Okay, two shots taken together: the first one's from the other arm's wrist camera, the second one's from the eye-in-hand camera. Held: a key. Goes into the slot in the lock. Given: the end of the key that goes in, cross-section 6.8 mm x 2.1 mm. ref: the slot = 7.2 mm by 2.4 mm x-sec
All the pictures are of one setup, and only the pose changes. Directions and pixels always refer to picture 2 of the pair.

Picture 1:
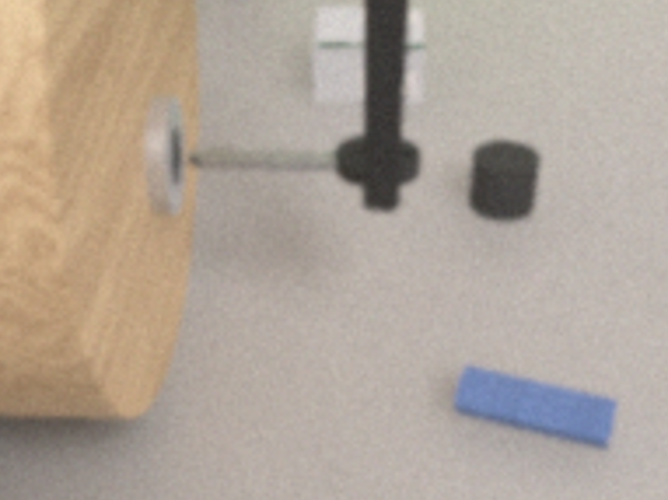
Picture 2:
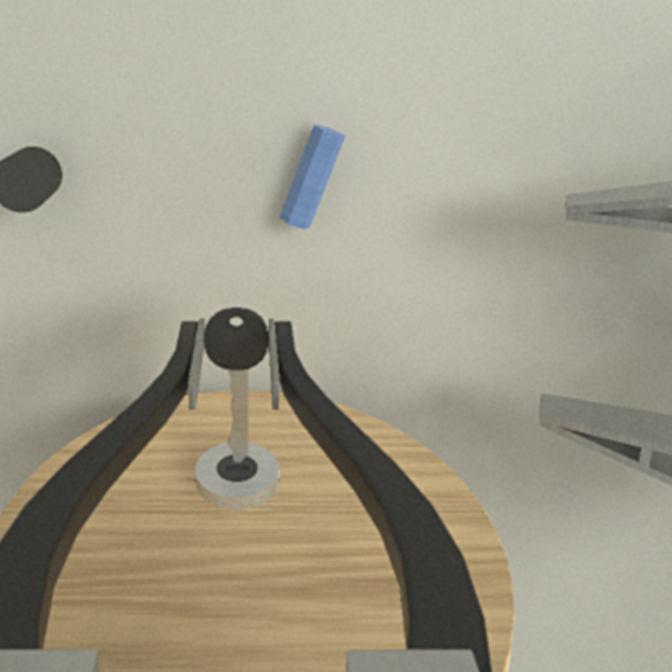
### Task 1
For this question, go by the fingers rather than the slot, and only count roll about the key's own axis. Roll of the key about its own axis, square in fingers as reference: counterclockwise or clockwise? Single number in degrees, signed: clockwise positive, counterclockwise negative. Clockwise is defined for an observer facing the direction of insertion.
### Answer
0.0

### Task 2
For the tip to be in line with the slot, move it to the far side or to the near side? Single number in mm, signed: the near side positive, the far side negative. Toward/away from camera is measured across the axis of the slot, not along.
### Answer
0

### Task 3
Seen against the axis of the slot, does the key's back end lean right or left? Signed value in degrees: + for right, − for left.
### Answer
0.0

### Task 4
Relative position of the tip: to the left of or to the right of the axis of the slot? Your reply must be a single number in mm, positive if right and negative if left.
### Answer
0

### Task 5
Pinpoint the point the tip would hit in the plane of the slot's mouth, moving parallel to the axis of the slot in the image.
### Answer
(237, 467)

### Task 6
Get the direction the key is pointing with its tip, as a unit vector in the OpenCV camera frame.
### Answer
[0.00, 0.96, 0.27]

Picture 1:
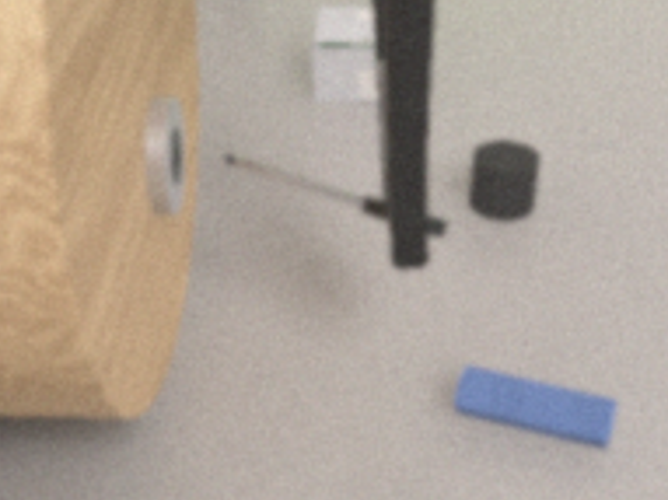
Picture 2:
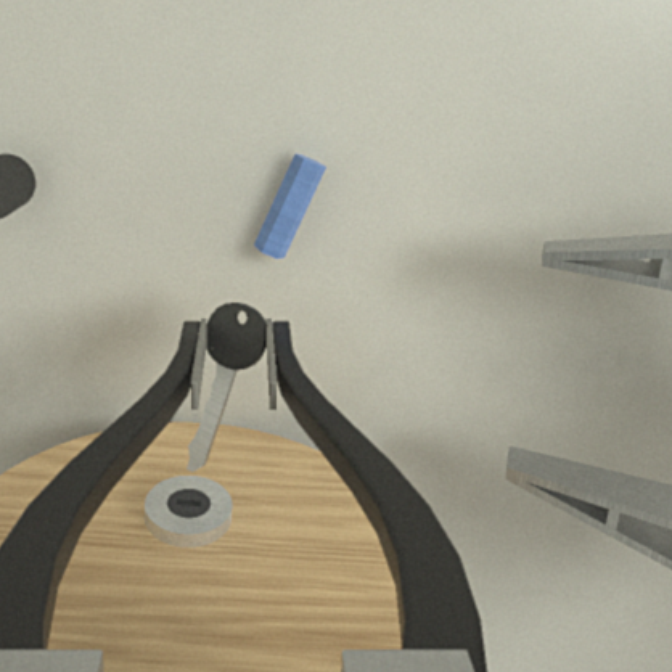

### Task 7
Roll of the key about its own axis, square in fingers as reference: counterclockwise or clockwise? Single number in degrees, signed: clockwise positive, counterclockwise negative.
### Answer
24.8

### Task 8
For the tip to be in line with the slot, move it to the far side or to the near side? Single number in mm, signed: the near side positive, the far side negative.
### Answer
0

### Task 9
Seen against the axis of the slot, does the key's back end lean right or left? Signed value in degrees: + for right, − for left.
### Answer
14.7

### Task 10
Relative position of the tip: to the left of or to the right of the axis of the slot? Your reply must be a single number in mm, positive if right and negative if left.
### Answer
0

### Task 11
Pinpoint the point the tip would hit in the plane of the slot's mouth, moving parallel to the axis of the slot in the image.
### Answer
(188, 502)

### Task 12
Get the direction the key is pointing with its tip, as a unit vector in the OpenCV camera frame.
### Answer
[-0.32, 0.95, 0.00]

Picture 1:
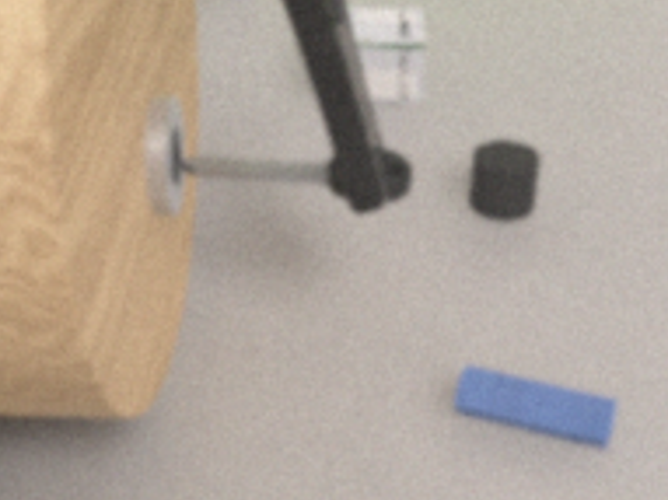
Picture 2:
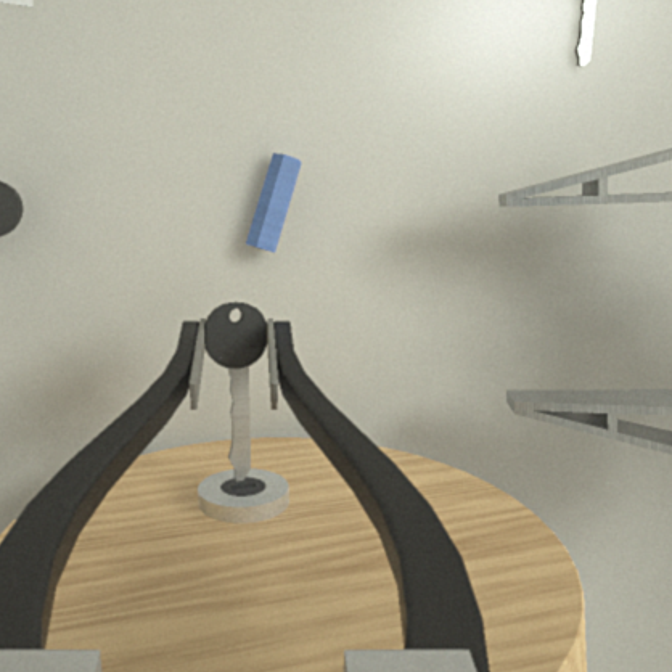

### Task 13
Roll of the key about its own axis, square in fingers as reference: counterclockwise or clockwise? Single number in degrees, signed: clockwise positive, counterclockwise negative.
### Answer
-16.6

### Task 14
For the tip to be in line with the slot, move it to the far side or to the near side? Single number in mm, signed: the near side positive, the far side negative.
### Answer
2

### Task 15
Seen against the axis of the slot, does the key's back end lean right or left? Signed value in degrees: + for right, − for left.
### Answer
0.4

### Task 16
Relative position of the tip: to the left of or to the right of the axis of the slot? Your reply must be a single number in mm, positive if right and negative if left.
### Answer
-1

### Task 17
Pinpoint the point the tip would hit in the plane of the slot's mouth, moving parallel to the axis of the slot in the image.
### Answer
(238, 483)

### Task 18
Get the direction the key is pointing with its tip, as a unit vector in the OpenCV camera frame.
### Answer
[0.02, 1.00, -0.06]

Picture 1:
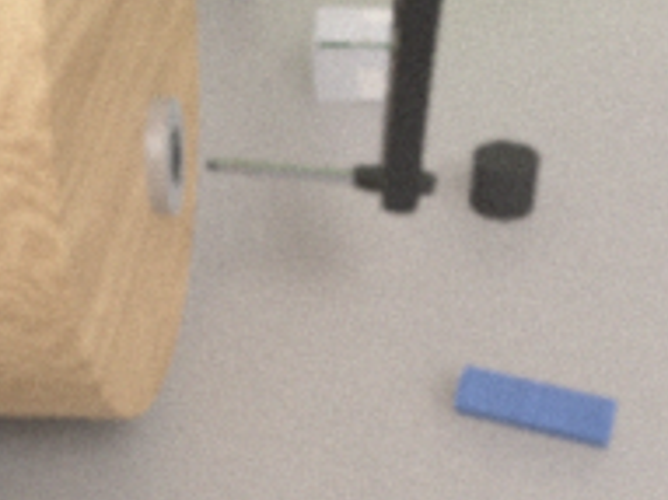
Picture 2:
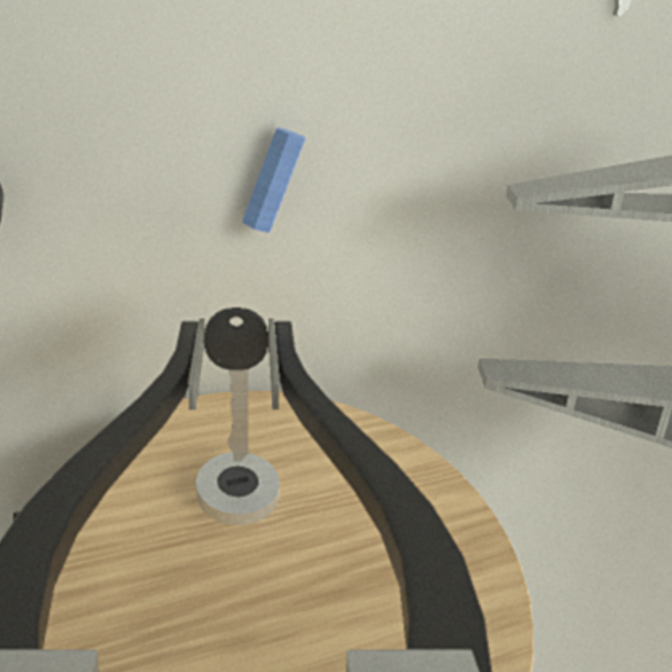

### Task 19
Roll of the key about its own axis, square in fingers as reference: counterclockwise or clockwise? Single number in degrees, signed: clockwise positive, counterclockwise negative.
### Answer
0.0

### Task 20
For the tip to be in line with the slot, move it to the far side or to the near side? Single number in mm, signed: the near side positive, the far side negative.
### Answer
2

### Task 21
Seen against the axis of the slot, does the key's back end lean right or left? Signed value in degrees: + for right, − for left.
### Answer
-1.4

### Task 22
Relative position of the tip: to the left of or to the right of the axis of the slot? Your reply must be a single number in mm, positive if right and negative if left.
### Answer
0

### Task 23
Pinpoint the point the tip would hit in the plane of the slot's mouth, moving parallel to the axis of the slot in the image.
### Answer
(236, 477)

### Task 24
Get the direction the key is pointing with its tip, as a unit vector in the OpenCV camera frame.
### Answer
[0.00, 0.96, 0.27]

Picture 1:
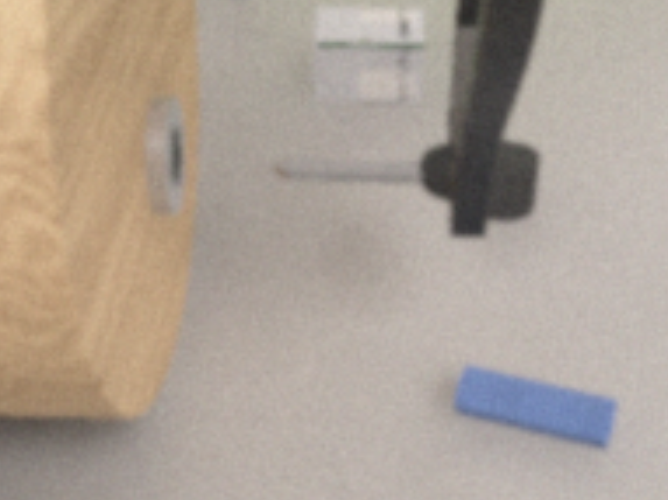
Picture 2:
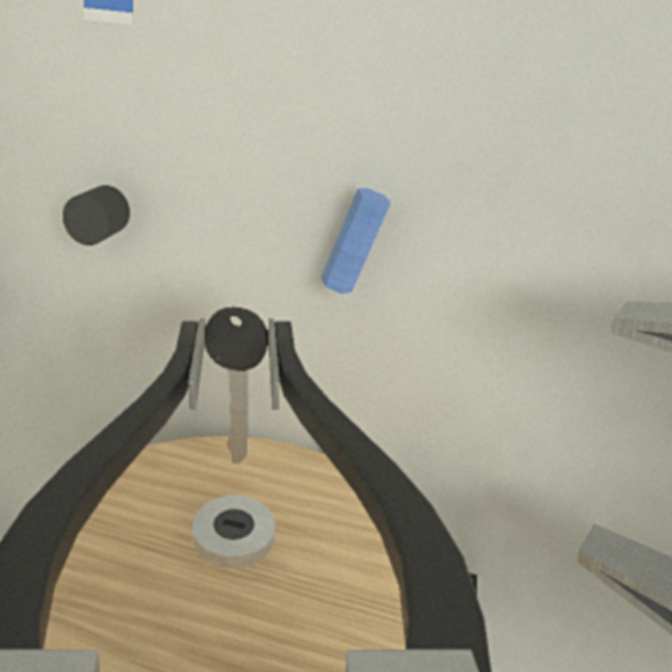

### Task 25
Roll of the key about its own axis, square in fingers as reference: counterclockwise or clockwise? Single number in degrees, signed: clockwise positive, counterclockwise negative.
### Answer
13.9

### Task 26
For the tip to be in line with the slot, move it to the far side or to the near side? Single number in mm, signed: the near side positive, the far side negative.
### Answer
2

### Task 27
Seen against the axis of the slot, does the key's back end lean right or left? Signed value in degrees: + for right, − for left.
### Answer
0.2

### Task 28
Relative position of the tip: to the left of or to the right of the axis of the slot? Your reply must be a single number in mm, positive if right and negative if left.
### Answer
1

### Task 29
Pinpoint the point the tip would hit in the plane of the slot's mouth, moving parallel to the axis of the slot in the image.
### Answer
(236, 520)

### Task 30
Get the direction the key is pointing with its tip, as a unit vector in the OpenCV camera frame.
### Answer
[-0.01, 0.97, 0.24]
